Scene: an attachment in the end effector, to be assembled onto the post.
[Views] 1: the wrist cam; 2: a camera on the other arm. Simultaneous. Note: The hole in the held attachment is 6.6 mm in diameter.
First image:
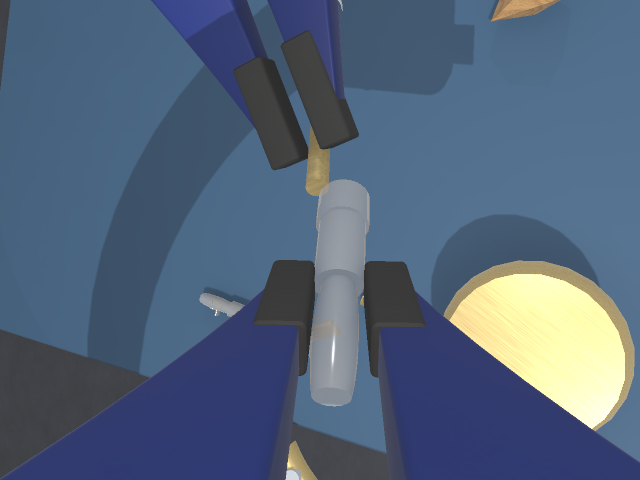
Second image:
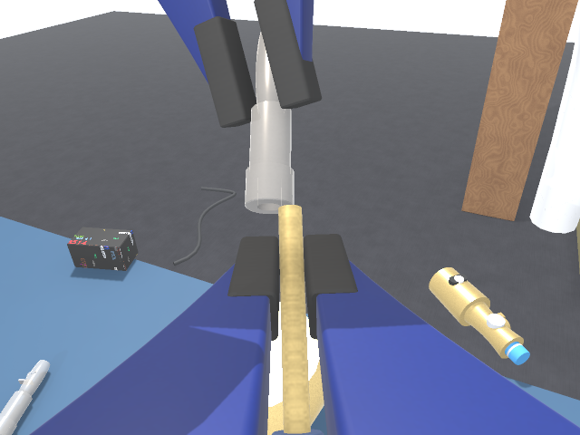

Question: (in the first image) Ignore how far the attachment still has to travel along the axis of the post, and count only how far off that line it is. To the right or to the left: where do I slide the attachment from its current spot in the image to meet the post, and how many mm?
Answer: To the left, 7.2 mm
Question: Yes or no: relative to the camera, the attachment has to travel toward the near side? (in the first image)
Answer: Yes
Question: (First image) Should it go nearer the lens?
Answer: Yes
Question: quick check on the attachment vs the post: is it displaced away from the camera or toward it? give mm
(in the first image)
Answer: away from the camera, 1.4 mm
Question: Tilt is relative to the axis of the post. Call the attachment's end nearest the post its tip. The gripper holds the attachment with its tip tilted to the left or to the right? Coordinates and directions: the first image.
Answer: The tip is tilted to the right.
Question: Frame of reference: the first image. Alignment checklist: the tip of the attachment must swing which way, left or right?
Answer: left
